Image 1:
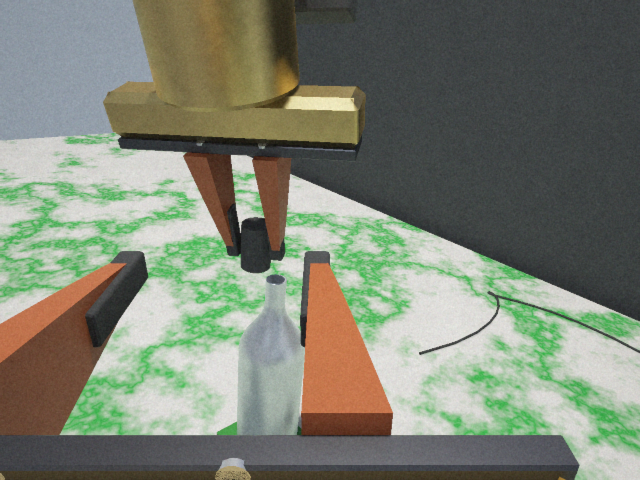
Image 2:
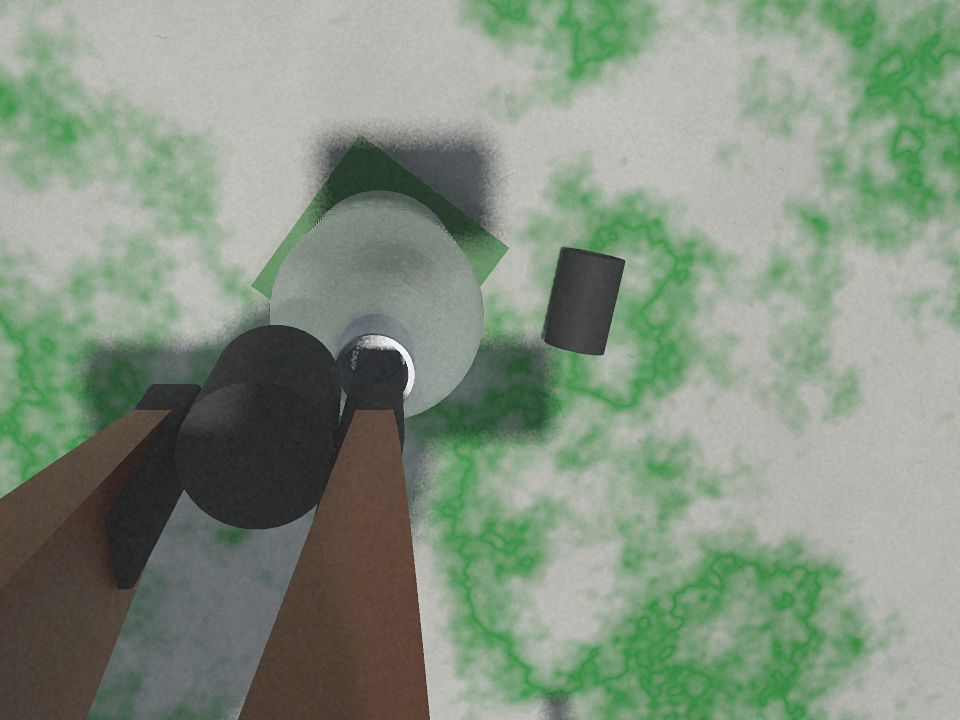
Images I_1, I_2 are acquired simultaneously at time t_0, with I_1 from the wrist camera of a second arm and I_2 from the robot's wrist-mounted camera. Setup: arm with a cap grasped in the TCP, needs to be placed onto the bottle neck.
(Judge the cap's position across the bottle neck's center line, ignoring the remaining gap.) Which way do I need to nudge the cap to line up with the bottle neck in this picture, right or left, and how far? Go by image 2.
Right, 14.6 mm
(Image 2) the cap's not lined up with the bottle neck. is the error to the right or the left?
to the left
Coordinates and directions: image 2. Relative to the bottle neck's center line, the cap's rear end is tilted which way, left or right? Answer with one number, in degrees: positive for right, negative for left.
+1
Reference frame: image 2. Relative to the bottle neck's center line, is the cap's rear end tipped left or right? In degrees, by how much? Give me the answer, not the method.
Right, 1°
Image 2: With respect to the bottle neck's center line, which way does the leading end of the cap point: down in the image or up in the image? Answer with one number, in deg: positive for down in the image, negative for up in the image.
-3
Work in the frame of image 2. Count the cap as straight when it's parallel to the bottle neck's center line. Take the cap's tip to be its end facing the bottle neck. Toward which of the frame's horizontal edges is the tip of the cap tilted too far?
Toward the top edge
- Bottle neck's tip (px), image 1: [276, 279]
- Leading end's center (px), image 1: [255, 265]
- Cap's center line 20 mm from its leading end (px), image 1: [256, 238]
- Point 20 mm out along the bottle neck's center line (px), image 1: [278, 251]
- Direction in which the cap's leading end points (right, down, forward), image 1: [-0.10, 0.88, 0.47]
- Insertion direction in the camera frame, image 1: [-0.09, 0.90, 0.42]
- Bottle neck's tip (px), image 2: [374, 374]
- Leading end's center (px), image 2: [277, 386]
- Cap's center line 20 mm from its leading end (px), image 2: [264, 429]
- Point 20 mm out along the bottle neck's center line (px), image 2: [371, 407]
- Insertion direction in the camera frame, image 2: [-0.09, -0.22, 0.97]
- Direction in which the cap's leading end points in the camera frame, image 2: [-0.11, -0.27, 0.96]
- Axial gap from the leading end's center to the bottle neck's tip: 6.9 mm
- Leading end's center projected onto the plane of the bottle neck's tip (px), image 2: [282, 375]
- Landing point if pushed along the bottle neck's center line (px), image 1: [255, 274]
